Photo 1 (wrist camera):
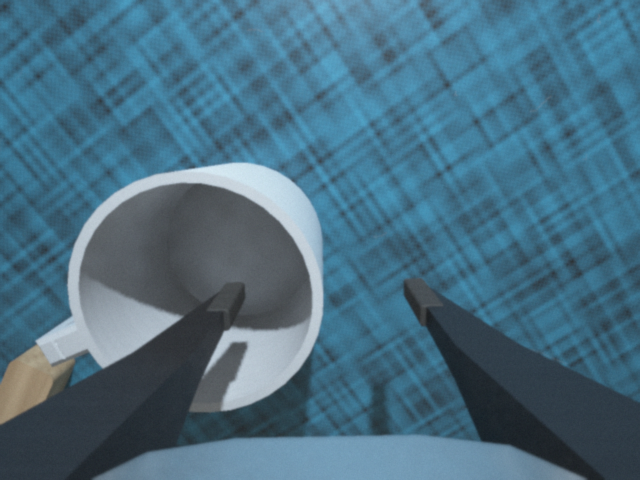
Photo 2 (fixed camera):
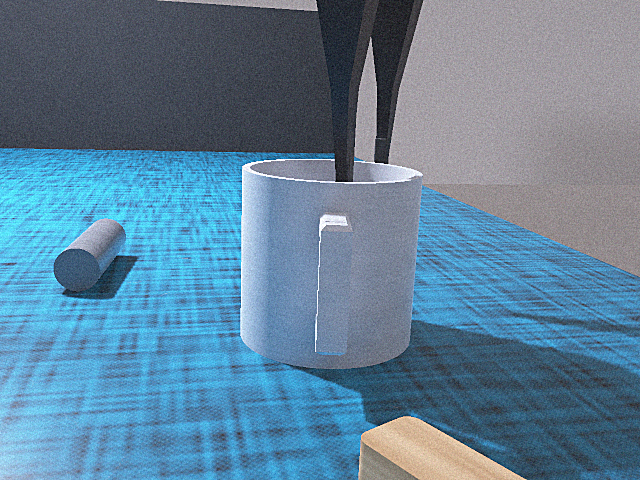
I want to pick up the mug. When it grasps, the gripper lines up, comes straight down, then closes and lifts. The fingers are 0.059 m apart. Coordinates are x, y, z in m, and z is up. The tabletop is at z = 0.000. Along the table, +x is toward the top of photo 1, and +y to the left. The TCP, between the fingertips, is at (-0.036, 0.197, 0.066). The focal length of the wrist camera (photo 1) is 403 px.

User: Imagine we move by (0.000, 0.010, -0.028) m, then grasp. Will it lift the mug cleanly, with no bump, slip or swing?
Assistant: Yes

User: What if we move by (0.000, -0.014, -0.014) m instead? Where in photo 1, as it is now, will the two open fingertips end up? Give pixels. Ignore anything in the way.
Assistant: (285, 278) and (430, 275)

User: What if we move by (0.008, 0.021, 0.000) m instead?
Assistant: (188, 271) and (348, 267)

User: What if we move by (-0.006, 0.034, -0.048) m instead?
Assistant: (195, 269) and (315, 266)

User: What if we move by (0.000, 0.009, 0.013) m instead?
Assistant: (212, 303) and (384, 299)

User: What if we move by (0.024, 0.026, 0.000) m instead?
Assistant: (171, 226) and (334, 222)

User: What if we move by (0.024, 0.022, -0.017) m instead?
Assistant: (196, 219) and (343, 216)

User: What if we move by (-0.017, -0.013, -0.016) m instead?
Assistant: (285, 315) and (425, 312)
